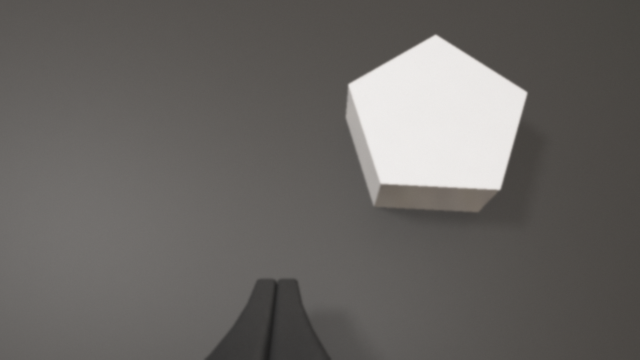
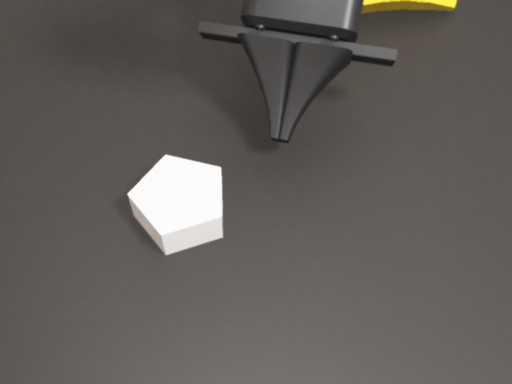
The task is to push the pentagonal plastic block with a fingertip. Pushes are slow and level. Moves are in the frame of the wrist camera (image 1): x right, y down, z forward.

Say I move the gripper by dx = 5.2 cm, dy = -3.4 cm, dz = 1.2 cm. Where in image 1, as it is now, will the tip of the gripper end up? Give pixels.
(499, 146)

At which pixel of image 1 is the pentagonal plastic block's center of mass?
(430, 130)

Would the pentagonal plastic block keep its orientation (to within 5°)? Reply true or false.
false

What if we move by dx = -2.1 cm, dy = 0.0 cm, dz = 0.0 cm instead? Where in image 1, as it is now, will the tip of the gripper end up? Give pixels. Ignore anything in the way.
(178, 299)
